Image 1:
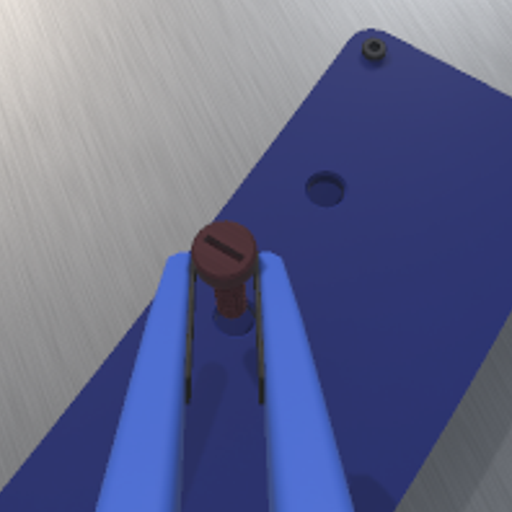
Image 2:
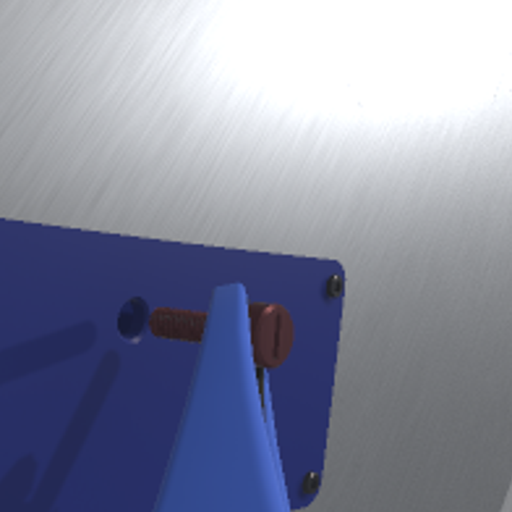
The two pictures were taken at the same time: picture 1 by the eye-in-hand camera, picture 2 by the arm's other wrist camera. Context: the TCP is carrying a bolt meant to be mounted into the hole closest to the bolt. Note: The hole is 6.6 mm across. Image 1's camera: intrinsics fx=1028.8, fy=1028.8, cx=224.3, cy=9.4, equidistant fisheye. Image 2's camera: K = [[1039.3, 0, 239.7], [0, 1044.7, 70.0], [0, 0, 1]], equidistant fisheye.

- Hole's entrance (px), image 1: x=235, y=317
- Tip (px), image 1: x=232, y=305
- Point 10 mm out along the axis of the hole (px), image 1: x=236, y=295
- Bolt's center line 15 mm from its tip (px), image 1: x=226, y=269
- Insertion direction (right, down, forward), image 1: [0.00, 0.61, 0.79]
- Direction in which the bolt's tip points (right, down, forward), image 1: [0.06, 0.61, 0.79]
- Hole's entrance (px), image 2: x=134, y=320
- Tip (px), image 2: x=159, y=322
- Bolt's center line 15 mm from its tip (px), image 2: x=234, y=331
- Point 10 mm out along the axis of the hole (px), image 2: x=182, y=329
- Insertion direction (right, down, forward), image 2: [-0.81, 0.01, 0.59]
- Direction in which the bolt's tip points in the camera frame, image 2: [-0.79, 0.06, 0.61]
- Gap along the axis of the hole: 6 mm
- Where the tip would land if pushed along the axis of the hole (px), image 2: x=132, y=317
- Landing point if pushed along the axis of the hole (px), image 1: x=232, y=317

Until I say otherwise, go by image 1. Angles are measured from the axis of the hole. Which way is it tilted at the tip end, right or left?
right

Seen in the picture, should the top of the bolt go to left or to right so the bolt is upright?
right

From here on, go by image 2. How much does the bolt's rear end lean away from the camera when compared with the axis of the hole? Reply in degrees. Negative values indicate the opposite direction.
-2.1

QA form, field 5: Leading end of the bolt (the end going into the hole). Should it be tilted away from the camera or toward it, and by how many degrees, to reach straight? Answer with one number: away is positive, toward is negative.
-2.1°

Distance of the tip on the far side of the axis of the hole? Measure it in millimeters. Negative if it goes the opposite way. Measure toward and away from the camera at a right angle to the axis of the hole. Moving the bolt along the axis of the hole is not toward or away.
0

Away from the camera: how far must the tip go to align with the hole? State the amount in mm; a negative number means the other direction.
0
